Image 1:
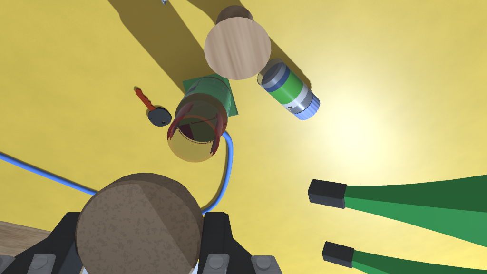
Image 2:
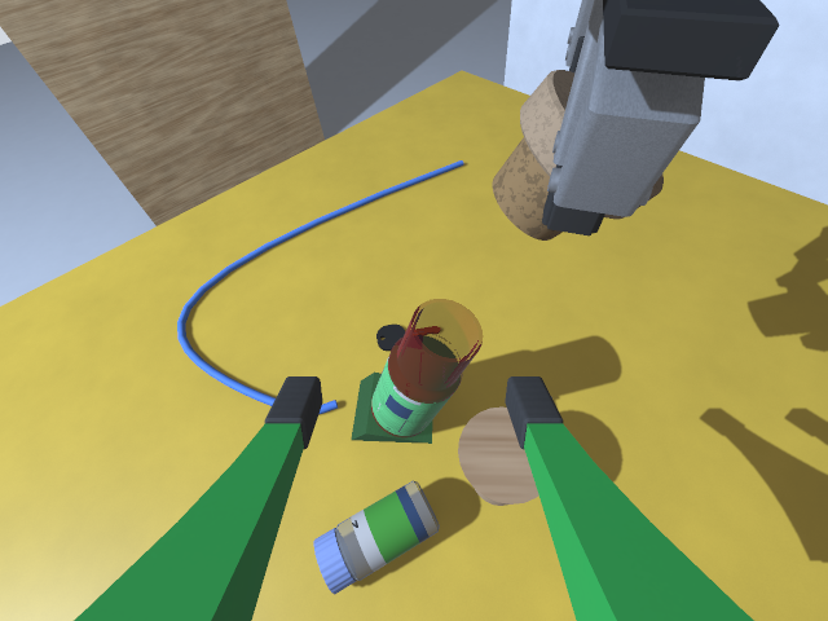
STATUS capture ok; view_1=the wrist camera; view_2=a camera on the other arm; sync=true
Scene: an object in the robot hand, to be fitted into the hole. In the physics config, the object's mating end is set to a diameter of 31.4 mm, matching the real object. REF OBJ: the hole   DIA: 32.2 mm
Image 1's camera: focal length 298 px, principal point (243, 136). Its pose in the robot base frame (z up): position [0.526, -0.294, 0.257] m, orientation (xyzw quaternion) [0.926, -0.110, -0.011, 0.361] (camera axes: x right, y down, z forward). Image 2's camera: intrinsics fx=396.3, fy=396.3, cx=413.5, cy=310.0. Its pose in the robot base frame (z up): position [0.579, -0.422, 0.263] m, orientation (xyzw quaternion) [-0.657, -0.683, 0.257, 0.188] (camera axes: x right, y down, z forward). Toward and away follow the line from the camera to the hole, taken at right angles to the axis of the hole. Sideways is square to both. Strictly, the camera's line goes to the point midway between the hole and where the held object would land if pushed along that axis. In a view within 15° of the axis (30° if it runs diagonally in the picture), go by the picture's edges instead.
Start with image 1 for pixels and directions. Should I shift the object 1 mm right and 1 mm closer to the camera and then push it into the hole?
Not yet. That move goes the wrong way. Swing the object's rear end 7° right and 15° farther from the camera, pivoting on its leading end. Move the object 1 mm right and 1 mm farther from the camera. Then push it straight in.
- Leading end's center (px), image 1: (163, 207)
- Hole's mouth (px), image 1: (193, 139)
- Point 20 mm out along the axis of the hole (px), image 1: (187, 152)
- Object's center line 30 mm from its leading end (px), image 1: (139, 239)
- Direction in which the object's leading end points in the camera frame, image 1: [0.02, -0.14, 0.99]
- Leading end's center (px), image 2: (526, 205)
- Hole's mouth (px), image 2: (447, 328)
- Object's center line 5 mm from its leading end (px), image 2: (536, 195)
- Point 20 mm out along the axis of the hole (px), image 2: (461, 305)
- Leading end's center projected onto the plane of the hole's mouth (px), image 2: (451, 329)
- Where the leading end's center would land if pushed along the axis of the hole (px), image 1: (192, 137)
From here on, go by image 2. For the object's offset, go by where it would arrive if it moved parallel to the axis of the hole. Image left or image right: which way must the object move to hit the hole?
Image left
